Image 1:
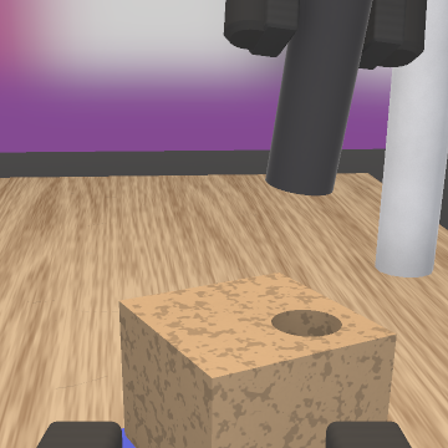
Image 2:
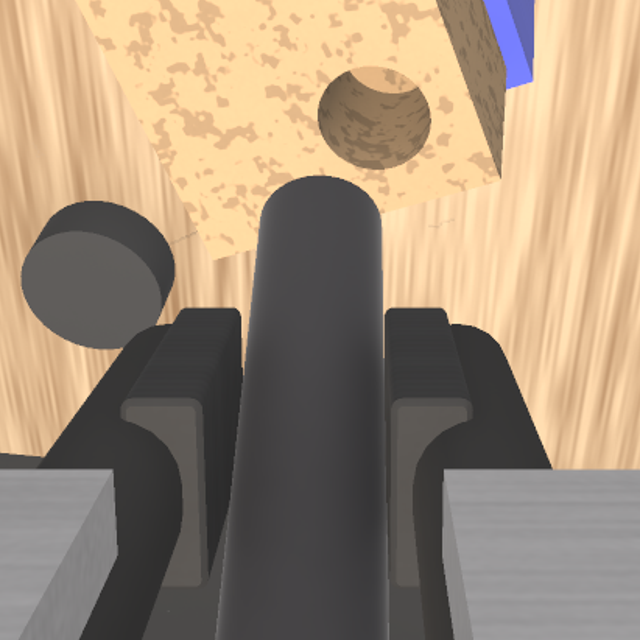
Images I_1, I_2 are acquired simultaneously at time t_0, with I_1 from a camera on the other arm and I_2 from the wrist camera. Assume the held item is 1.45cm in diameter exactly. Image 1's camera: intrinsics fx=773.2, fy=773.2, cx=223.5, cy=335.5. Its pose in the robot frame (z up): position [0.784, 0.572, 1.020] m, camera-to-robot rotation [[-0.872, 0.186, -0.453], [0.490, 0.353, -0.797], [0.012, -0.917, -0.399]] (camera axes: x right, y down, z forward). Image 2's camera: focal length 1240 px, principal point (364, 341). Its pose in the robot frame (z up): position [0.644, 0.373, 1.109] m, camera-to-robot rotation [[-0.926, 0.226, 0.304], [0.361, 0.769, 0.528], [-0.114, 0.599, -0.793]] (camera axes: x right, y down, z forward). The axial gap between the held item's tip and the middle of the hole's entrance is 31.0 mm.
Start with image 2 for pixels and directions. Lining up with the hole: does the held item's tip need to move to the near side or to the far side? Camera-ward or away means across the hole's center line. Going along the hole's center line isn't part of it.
far side

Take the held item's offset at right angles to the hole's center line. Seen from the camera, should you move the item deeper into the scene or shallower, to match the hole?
Deeper

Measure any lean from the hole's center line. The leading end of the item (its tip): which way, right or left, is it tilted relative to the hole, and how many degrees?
Left, 7°

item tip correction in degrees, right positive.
7

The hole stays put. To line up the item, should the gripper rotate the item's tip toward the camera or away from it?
Rotate the tip 3° away from the camera.

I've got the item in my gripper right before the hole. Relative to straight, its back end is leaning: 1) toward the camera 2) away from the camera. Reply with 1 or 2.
2

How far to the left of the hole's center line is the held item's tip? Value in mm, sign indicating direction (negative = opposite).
3.2

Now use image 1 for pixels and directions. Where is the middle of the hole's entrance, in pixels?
(306, 322)

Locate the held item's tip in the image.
(299, 184)

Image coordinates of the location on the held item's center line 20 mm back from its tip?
(317, 87)

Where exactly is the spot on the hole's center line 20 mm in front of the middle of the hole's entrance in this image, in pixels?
(311, 236)

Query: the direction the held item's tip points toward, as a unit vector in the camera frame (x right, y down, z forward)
[-0.14, 0.88, 0.45]

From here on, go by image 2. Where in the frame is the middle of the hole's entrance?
(374, 119)

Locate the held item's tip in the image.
(320, 226)

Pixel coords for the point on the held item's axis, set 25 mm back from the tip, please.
(314, 370)

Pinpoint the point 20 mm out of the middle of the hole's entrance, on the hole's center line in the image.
(356, 191)

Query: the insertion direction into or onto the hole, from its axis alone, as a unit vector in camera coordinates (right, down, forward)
[0.11, -0.60, 0.79]

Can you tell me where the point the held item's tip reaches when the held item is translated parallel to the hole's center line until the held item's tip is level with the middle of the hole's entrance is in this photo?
(352, 108)

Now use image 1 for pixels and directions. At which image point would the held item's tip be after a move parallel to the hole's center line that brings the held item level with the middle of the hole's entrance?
(292, 320)

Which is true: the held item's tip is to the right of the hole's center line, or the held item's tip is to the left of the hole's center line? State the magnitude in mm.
left, 3.3 mm

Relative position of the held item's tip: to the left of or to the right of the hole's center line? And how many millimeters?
left, 3.3 mm
